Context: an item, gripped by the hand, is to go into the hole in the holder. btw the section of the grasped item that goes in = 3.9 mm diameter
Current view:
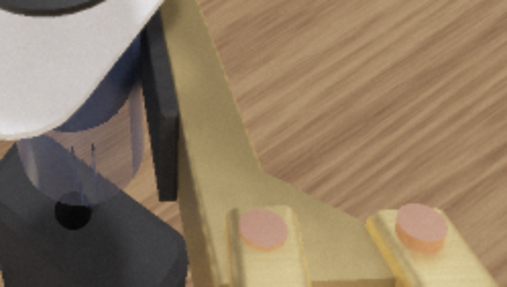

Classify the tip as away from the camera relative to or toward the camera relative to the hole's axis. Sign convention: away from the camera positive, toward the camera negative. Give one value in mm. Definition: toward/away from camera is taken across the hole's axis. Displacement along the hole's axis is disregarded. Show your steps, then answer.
Tip at (90, 199), hole at (73, 210)
Gap along the axis ≈ 1.8 mm
Pushed straight in, it lands at (90, 203)
Its miss has a component of 5.7 px away from the camera
Scale that way ≈ 5.53 px/mm
Offset = 5.7 / 5.53 = 1.0 mm
Final answer: 1.0

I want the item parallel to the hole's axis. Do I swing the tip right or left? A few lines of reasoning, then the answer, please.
Tip at (90, 199)
50 mm back along its center line: (69, 60)
If it were straight, that would be at (83, 58)
The difference has a component of 14.1 px left
At about 6.9 px/mm, that's 14.1 / 6.9 = 2.0 mm
Its tail end leans asin(2.0 / 50) = 2° that way, so its tip points right
Final answer: Left

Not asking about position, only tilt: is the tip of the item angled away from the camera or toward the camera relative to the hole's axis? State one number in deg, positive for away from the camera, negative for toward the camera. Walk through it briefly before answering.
If it were straight, the item would be seen about 22° from end-on
It's seen about 22° from end-on
Its tail end leans 22 - 22 = 0°
Final answer: 0
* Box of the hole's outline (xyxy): [54, 191, 92, 230]
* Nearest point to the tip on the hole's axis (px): (73, 206)
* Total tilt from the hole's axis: 2 degrees
